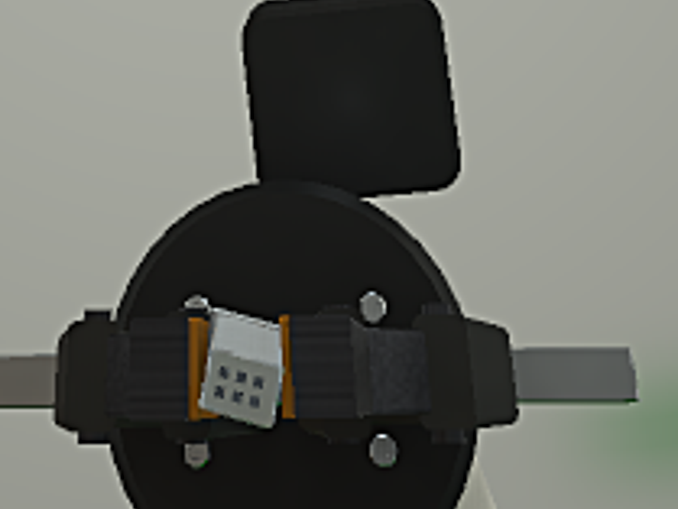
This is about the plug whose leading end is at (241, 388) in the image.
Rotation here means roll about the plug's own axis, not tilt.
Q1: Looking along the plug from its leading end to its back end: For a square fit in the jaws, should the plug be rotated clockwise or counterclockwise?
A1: counterclockwise

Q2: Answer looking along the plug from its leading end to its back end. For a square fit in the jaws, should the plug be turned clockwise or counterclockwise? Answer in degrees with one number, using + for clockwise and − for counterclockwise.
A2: -15.6

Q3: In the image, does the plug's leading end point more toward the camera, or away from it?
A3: toward

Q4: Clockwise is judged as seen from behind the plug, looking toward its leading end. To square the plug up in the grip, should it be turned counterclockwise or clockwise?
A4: clockwise

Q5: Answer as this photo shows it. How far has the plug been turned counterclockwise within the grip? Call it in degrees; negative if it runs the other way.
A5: -15.6
